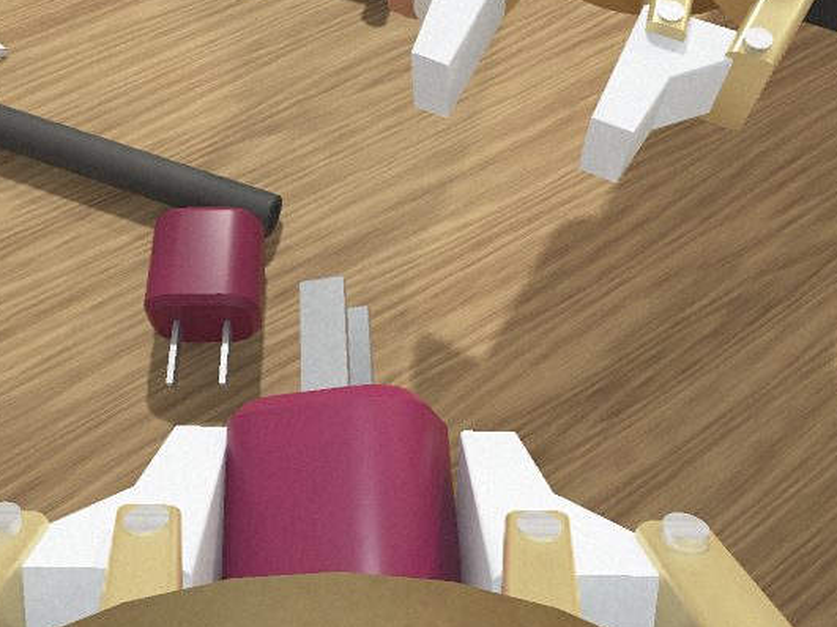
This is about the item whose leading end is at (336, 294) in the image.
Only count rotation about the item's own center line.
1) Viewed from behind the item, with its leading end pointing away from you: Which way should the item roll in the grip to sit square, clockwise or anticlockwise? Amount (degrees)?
clockwise, 16.8 degrees
